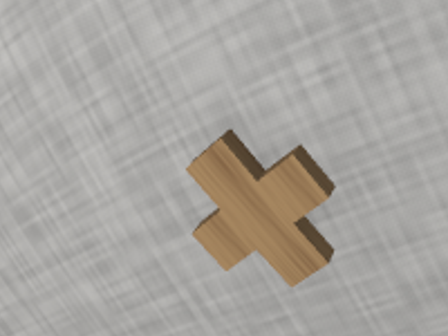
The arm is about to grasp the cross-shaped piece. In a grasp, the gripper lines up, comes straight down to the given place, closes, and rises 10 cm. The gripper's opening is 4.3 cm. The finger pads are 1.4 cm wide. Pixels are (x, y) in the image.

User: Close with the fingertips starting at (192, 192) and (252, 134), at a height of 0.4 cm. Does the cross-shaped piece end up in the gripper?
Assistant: Yes.
